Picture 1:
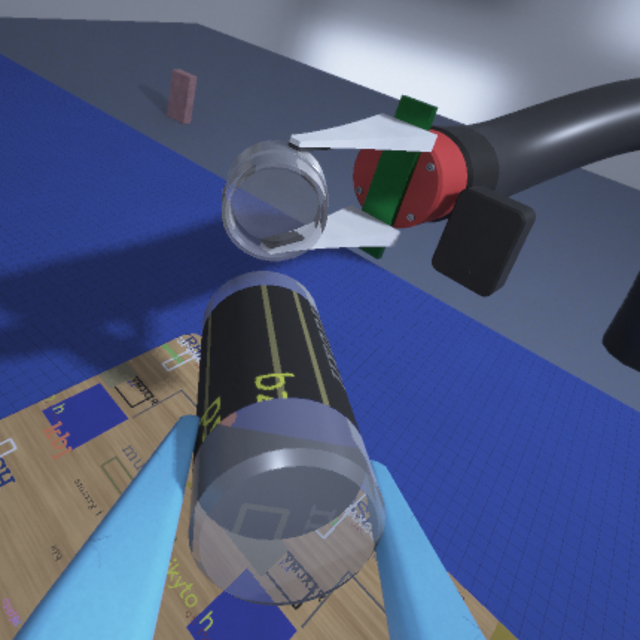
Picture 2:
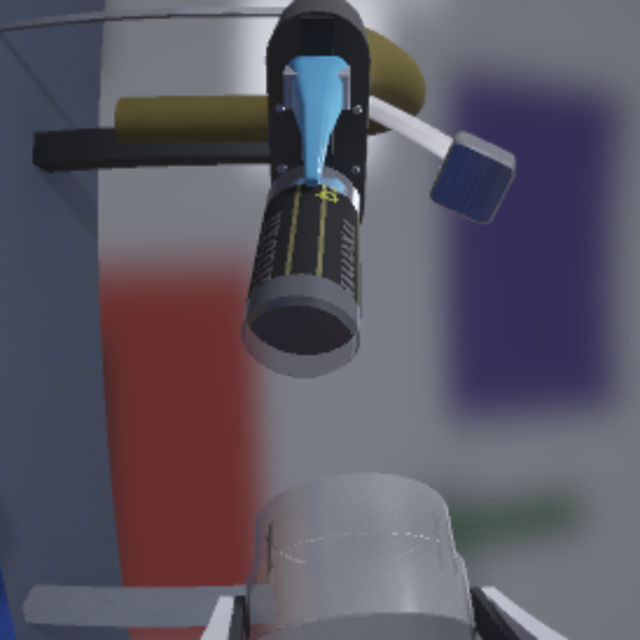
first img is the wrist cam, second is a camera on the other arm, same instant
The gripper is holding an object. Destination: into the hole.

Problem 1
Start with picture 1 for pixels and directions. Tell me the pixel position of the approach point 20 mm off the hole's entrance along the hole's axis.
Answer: (273, 233)
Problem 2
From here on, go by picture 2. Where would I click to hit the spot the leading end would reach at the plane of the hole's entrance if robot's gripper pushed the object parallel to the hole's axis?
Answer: (305, 530)
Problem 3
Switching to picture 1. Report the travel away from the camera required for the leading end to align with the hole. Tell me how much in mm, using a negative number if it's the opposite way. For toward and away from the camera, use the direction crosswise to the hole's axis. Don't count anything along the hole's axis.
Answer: -10.5
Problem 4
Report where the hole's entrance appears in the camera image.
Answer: (274, 213)
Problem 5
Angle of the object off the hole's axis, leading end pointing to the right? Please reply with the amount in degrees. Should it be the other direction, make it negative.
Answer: -6
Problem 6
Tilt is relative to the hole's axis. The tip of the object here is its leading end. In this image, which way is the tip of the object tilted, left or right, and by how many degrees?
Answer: Left, 6 degrees
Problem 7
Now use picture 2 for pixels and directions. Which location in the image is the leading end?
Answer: (300, 343)
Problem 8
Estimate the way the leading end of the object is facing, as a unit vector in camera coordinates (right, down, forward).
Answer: [-0.09, 0.74, -0.67]
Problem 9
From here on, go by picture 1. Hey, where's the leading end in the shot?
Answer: (260, 320)
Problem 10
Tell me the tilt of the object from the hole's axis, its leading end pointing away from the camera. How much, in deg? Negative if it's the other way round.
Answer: 4
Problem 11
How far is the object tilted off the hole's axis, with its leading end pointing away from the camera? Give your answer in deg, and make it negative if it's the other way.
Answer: 4
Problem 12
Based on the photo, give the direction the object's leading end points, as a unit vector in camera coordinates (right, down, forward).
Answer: [-0.11, -0.29, 0.95]
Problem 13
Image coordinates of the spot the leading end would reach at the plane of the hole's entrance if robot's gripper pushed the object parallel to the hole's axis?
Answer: (266, 235)
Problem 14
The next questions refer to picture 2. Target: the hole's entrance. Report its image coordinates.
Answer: (351, 527)
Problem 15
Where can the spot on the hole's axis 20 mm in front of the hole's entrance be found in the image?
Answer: (346, 460)
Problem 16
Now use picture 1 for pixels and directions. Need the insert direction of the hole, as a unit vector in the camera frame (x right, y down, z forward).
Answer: [0.00, -0.35, 0.94]
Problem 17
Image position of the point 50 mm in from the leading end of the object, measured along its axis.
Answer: (275, 430)
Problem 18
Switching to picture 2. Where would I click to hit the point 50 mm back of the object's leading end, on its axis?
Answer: (309, 243)
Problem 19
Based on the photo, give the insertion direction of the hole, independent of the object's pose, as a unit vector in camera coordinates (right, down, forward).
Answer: [0.00, 0.68, -0.74]
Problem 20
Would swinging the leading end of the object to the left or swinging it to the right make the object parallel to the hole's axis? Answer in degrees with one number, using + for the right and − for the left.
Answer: 6
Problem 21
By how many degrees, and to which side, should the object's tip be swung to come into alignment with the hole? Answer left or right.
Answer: 6 degrees, right
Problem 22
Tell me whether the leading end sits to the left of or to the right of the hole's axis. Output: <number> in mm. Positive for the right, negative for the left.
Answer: -11.0
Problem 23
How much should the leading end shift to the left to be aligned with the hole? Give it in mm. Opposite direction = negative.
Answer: -11.0
